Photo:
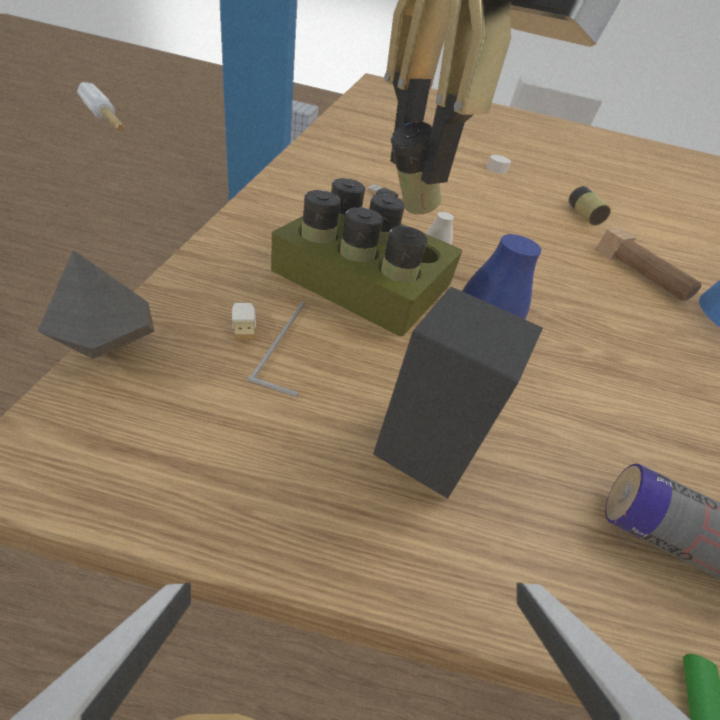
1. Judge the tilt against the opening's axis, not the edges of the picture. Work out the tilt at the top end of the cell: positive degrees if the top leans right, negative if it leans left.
-20°
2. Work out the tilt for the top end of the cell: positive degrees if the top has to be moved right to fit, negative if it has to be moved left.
+20°
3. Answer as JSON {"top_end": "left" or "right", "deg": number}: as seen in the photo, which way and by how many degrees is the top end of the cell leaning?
{"top_end": "left", "deg": 20}
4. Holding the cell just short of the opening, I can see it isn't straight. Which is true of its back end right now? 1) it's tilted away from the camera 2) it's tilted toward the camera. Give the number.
2
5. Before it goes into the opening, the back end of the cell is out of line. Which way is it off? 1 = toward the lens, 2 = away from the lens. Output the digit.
1
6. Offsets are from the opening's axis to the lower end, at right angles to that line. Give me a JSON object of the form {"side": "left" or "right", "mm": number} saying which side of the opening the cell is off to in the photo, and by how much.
{"side": "left", "mm": 8}
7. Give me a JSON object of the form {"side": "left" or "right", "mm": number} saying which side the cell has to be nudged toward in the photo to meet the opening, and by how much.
{"side": "right", "mm": 8}
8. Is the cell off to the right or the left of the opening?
It's off to the left.
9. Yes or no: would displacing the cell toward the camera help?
No
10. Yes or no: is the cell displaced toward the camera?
Yes
